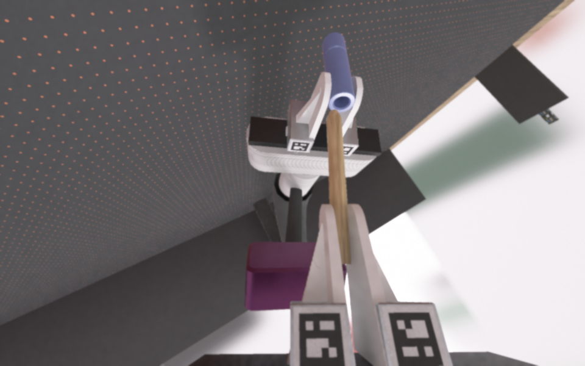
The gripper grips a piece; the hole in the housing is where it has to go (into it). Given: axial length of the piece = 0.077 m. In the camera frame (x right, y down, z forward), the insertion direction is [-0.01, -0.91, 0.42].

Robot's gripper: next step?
Swing the piece's rear end 3 degrees to the right and 4 degrees toward the viewer, pivoting on its tip. Move the piece 4.8 mm to the right and 2.6 mm away from the viewer. Then slide it straight in.
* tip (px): [333, 112]
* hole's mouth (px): [341, 103]
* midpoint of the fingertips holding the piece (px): [337, 207]
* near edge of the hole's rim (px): [341, 97]
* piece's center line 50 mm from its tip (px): [338, 200]
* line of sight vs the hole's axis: 45 degrees
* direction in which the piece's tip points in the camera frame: [0.03, -0.93, 0.35]
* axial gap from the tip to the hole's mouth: 7.9 mm
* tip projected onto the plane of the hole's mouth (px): [332, 101]
